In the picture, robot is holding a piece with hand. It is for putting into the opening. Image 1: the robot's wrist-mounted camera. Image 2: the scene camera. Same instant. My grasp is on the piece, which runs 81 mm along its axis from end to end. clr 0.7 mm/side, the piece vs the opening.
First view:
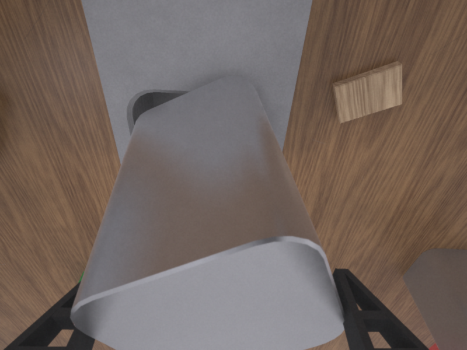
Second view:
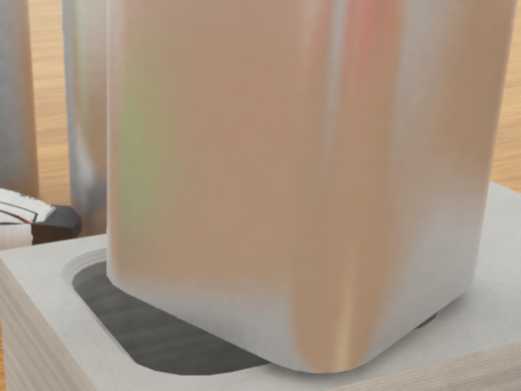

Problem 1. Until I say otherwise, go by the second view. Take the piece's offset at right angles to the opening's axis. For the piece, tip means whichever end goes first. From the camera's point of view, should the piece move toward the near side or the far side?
Toward the far side.
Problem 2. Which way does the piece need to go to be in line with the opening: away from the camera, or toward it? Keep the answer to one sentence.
It needs to go away from the camera.
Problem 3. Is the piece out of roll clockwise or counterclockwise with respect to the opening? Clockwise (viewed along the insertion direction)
counterclockwise
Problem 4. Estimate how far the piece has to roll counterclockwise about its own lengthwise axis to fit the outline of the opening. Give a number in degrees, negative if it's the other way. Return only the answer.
-25
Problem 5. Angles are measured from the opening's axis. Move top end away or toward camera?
away
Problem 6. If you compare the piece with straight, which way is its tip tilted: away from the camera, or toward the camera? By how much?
Away from the camera, 5 degrees
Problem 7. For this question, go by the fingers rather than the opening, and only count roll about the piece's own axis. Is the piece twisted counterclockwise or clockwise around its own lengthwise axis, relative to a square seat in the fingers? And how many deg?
counterclockwise, 24 deg
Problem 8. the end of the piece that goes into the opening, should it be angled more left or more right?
right
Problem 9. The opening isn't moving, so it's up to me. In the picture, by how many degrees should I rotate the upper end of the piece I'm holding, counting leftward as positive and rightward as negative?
3°
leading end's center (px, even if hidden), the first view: (212, 146)
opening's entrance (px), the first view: (196, 151)
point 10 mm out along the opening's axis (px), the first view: (194, 163)
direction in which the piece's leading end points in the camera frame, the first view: [-0.11, -0.63, 0.77]
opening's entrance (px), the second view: (243, 286)
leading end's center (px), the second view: (292, 273)
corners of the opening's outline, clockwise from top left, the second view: (56, 259), (301, 218), (453, 315), (160, 381)
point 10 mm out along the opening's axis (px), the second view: (243, 237)
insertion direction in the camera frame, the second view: [-0.01, 0.95, 0.32]
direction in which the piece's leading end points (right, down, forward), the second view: [-0.06, 0.91, 0.40]
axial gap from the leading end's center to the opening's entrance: 4.5 mm
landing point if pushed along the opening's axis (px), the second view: (292, 295)
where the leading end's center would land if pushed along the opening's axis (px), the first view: (212, 141)
